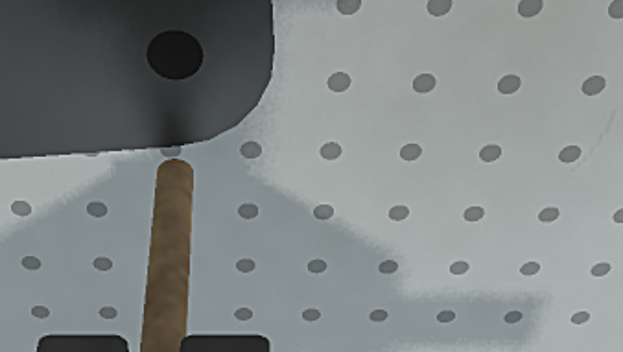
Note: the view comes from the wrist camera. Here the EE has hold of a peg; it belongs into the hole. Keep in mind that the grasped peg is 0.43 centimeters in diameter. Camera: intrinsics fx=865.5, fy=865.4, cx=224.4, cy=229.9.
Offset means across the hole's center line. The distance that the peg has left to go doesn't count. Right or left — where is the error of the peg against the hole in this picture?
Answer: Right
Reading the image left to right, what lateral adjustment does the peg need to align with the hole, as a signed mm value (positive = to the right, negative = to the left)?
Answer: -1.0 mm
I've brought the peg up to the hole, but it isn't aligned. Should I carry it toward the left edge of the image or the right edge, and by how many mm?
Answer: The left edge, 1.0 mm
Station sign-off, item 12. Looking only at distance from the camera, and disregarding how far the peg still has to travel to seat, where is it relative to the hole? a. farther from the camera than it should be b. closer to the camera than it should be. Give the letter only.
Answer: a
